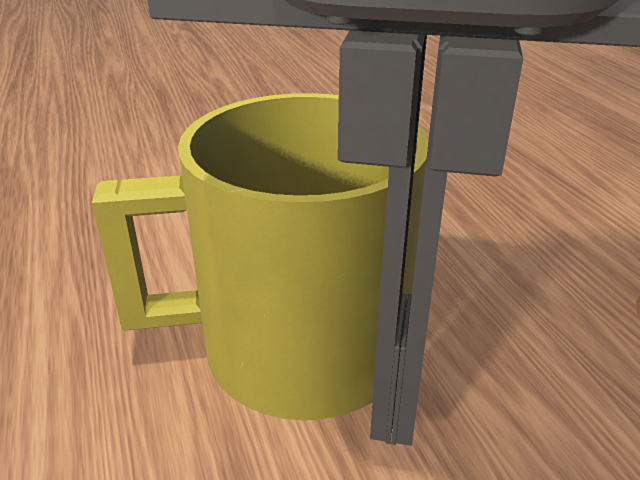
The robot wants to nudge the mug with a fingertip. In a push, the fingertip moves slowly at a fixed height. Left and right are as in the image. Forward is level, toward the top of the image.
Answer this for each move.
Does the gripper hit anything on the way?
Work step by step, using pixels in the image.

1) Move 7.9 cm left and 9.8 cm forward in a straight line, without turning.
Path of the gripper's tip: (394, 414) to (197, 241)
Height above the table: 1.3 cm to 1.3 cm
After 0.4 cm, a finger hits the mug at (380, 231).
Answer: Yes.
